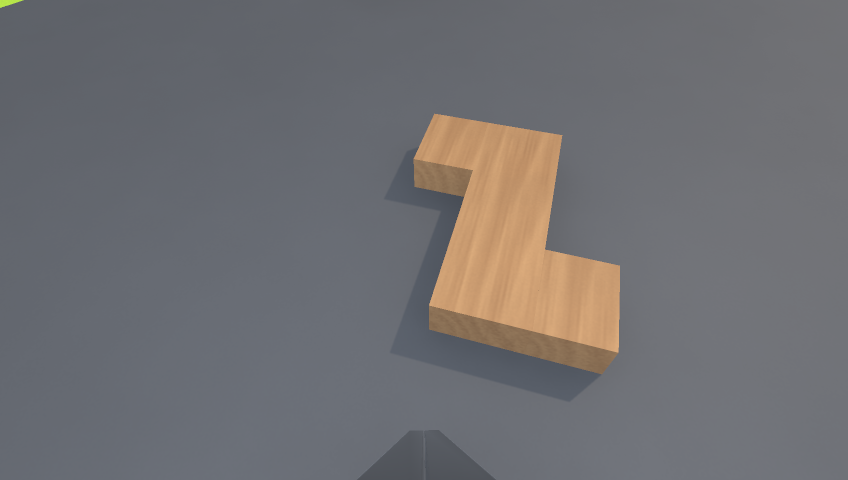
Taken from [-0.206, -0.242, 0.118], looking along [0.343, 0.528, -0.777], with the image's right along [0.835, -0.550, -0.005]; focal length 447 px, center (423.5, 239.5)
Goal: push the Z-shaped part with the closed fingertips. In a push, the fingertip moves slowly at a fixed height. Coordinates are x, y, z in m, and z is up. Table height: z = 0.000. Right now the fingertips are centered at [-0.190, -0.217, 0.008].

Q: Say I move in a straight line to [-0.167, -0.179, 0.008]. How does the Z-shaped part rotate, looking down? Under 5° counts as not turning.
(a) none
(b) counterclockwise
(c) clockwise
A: c

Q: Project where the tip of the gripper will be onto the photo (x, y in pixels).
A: [417, 279]

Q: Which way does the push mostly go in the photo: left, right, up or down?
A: up

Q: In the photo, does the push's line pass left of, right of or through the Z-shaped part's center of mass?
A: Left of it
